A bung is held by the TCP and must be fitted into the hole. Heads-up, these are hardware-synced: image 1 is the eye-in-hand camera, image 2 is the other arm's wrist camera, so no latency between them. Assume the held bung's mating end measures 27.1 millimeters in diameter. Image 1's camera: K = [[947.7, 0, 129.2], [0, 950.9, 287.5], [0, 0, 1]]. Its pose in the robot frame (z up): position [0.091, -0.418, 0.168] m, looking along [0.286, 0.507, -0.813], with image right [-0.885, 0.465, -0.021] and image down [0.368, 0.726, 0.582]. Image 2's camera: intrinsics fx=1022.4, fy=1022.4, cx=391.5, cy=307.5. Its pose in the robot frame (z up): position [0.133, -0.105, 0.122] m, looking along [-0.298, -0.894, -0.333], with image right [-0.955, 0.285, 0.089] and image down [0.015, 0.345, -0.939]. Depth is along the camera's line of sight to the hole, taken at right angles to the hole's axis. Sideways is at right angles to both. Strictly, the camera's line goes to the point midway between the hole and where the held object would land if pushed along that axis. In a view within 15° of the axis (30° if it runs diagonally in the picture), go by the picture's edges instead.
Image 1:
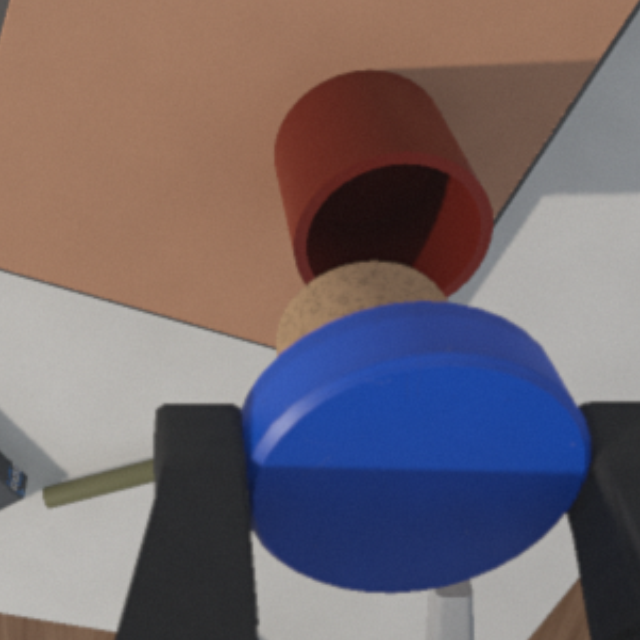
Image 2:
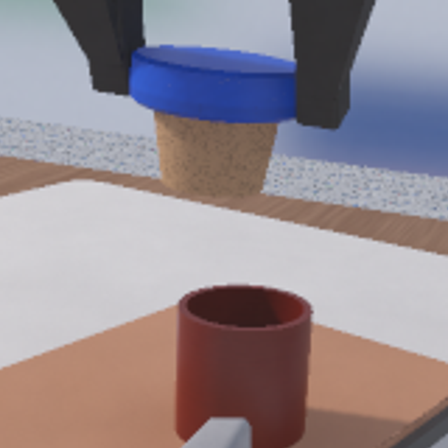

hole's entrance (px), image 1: (392, 240)
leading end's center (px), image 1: (361, 332)
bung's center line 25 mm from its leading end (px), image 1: (409, 470)
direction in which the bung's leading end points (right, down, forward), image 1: [-0.01, -0.58, 0.81]
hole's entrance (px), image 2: (245, 306)
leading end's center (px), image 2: (212, 184)
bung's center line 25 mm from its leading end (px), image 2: (219, 73)
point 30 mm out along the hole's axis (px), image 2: (251, 180)
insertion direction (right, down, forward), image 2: [-0.09, 0.94, 0.33]
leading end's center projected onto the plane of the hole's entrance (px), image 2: (209, 296)
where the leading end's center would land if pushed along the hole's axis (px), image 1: (331, 224)
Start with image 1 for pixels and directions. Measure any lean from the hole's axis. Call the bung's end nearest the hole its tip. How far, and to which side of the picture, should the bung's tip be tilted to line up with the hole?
2° to the right
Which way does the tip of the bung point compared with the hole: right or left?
Left
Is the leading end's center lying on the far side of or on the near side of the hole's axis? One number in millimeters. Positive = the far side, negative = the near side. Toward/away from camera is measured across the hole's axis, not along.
-6.4
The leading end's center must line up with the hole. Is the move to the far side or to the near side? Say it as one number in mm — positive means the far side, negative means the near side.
6.4
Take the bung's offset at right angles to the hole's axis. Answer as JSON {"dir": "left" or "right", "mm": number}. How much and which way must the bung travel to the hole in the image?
{"dir": "right", "mm": 8.2}
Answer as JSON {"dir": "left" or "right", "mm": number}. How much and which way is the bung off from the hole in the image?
{"dir": "left", "mm": 8.2}
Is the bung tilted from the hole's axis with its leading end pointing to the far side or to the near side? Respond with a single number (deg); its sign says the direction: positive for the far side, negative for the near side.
-1
